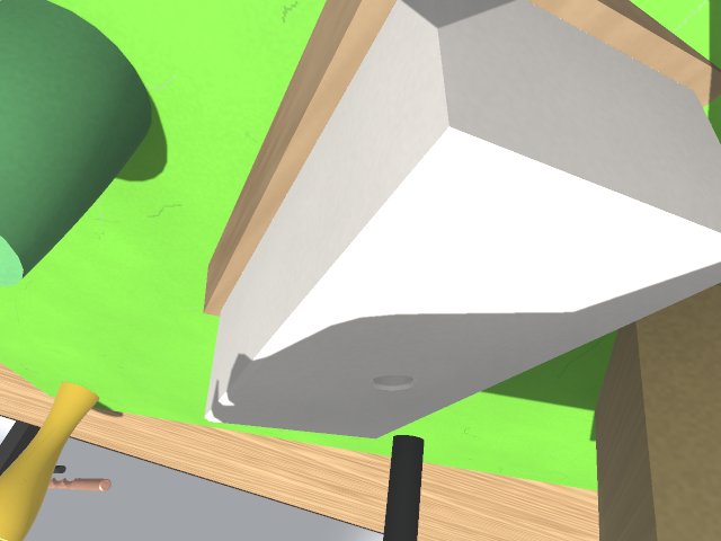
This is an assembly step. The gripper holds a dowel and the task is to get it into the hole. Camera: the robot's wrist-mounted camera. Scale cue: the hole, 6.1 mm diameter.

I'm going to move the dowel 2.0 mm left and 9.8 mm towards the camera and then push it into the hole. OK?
Not yet. Tilt the dowel's back end 8° right, pivoting on its tip. Then make that move, and guide it straight in.
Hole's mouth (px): (393, 383)
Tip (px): (408, 438)
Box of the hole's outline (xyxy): [373, 376, 413, 389]
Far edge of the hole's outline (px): (393, 389)
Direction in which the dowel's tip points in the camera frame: [0.12, -0.86, 0.50]
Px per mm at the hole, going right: 6.7
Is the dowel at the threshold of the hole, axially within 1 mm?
No
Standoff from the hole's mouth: 5.9 mm
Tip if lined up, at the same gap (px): (394, 423)
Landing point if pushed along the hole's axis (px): (407, 401)
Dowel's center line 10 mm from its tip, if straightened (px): (411, 508)
